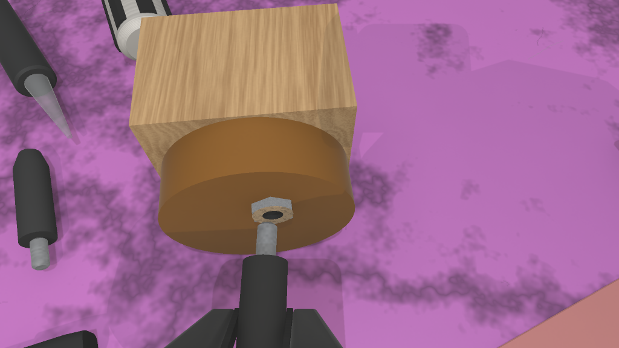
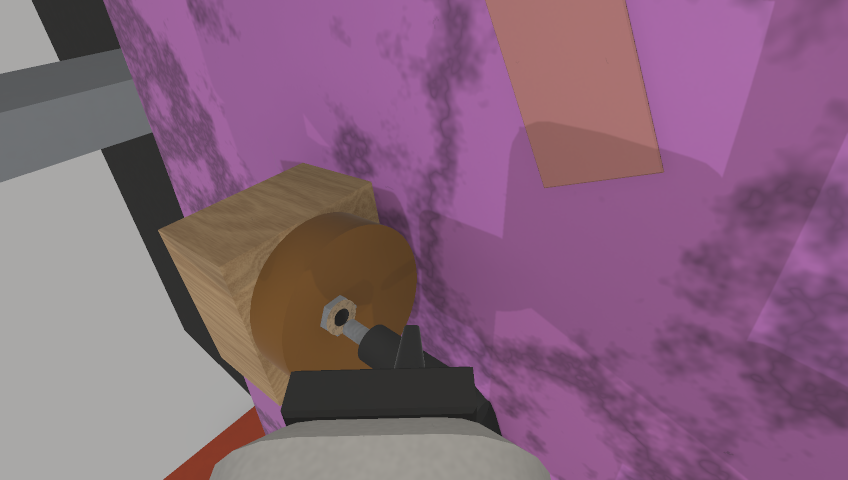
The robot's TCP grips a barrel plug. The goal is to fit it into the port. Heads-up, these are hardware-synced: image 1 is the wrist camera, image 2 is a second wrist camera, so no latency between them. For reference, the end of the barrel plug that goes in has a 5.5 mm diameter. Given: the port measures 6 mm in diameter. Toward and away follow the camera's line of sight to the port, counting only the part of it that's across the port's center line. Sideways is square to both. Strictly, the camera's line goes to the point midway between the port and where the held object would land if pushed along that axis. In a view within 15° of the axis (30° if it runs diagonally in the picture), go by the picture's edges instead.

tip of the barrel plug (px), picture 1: (267, 224)
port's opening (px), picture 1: (272, 215)
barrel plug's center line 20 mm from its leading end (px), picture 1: (263, 295)
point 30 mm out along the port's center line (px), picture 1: (280, 322)
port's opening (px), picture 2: (341, 317)
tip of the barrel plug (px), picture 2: (347, 325)
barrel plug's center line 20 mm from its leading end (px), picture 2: (394, 357)
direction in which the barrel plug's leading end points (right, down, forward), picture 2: [-0.77, -0.36, 0.53]
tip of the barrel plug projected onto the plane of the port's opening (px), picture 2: (341, 322)
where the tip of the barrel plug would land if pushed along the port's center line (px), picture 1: (266, 214)
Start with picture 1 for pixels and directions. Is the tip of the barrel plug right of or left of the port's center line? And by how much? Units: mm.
1.7 mm left
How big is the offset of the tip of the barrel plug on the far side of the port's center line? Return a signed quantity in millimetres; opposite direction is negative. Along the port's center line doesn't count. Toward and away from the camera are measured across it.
-0.5
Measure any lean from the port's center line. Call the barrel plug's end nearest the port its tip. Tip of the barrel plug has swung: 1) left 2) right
2
